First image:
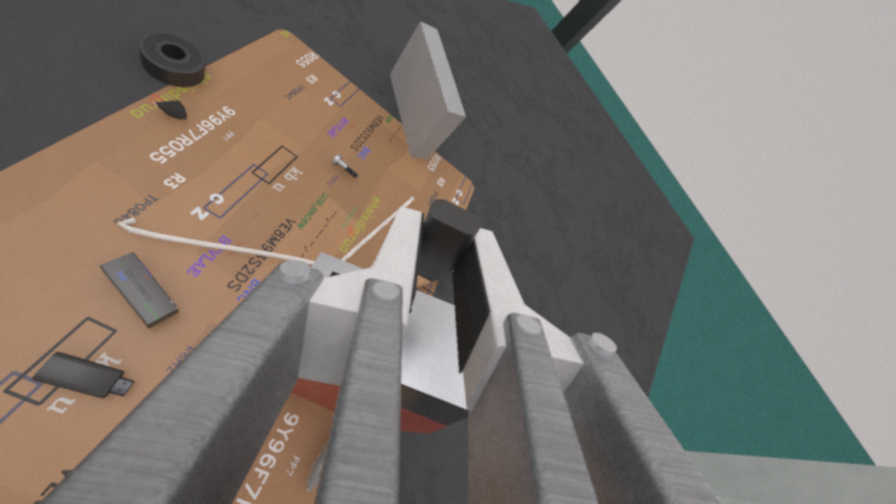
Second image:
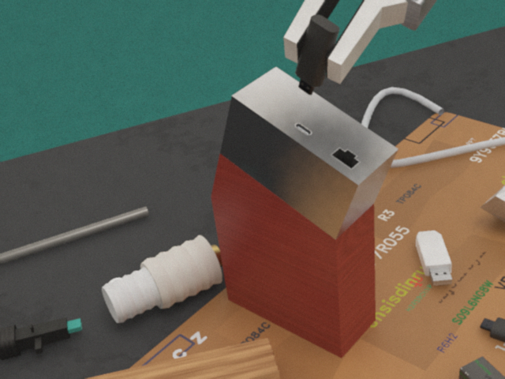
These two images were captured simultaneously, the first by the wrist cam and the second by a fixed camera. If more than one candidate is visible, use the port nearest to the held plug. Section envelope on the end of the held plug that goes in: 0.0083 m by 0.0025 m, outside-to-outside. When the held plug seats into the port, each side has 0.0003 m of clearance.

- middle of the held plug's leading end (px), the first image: (425, 275)
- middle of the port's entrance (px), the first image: (402, 307)
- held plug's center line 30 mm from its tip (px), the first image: (447, 231)
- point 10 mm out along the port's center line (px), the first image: (405, 297)
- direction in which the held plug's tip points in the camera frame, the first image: [-0.25, 0.52, 0.82]
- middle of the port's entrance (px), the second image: (303, 129)
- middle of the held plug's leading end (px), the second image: (305, 90)
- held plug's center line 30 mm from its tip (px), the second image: (320, 37)
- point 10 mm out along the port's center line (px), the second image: (307, 114)
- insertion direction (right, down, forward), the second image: [-0.17, 0.66, 0.73]
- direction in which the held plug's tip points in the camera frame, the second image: [-0.19, 0.70, 0.69]
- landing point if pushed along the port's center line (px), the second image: (293, 128)
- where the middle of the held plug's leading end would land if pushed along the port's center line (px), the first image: (412, 303)
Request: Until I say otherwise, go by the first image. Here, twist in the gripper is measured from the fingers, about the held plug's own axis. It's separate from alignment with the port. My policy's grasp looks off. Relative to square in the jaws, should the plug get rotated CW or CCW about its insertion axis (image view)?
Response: CCW
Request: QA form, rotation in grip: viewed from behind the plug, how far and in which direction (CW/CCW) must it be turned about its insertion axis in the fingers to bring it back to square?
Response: 13.3° CCW
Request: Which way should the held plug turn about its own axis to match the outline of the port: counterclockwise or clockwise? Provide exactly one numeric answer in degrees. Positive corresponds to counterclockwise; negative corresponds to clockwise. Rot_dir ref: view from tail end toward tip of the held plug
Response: 3.7
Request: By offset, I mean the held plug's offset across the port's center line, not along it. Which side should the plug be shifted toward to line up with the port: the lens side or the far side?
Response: the lens side
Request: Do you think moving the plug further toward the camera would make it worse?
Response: No
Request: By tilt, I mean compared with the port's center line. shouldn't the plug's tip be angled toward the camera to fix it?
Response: yes
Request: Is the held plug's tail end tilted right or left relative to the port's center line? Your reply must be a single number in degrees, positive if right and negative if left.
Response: 1.6
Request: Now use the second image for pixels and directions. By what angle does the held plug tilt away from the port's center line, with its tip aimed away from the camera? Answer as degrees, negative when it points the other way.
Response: -3.6
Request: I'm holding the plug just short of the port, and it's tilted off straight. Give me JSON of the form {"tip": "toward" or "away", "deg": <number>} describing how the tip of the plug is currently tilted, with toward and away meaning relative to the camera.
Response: {"tip": "toward", "deg": 3.6}
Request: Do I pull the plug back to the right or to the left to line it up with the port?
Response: right
